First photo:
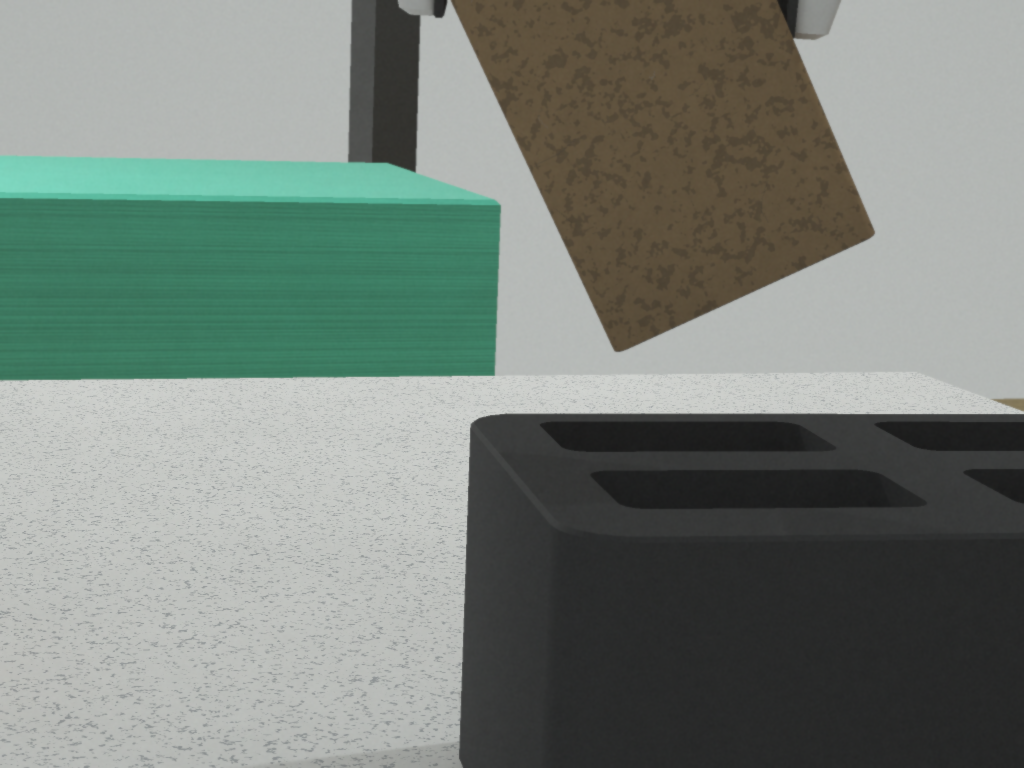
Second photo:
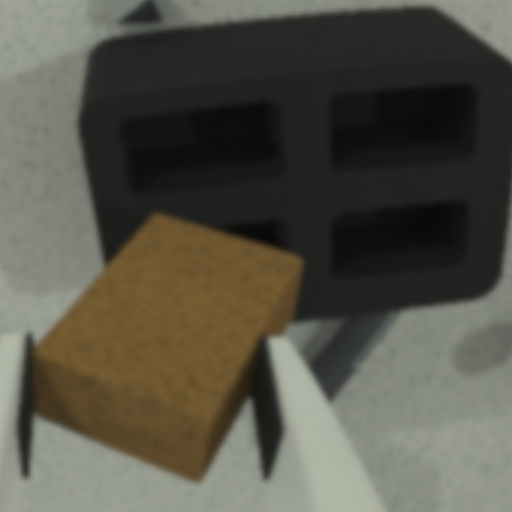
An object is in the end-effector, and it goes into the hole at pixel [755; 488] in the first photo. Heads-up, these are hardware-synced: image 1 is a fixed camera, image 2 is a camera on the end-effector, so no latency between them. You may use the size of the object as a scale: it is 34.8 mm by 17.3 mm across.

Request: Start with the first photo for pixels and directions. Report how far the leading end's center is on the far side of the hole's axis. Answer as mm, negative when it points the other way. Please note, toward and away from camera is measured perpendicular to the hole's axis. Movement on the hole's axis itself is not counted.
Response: 13.1
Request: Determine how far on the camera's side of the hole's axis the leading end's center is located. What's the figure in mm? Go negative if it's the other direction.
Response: -13.1
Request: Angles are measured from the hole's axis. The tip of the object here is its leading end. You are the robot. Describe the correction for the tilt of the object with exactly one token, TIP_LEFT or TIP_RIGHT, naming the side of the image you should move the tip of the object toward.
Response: TIP_LEFT
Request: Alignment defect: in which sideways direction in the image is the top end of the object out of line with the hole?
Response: Left
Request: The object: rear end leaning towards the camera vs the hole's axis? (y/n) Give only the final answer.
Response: yes
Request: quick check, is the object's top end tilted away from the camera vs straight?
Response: no
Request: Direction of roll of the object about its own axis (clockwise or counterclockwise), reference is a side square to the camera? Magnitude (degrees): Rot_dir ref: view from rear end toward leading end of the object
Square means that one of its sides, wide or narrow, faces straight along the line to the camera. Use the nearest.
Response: 2 degrees counterclockwise
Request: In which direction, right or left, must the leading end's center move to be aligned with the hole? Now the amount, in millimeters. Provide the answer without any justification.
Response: 3.8 mm right
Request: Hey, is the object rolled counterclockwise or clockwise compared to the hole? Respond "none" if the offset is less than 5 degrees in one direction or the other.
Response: clockwise
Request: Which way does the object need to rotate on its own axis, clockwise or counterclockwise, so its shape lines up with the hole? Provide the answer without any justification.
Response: counterclockwise
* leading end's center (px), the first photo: (736, 281)
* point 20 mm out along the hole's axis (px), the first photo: (765, 324)
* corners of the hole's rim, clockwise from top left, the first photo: (584, 470), (873, 469), (935, 506), (624, 509)
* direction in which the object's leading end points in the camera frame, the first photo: [0.42, 0.87, 0.24]
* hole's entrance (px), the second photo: (216, 261)
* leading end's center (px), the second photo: (222, 266)
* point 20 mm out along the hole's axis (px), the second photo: (224, 307)
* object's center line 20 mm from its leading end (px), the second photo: (185, 319)
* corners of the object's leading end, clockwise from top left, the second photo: (152, 211), (304, 257), (291, 321), (149, 274)
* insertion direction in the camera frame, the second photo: [0.04, -0.58, 0.82]
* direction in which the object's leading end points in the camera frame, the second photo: [0.50, -0.56, 0.66]
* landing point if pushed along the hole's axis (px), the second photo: (212, 214)
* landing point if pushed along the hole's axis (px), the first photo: (726, 463)
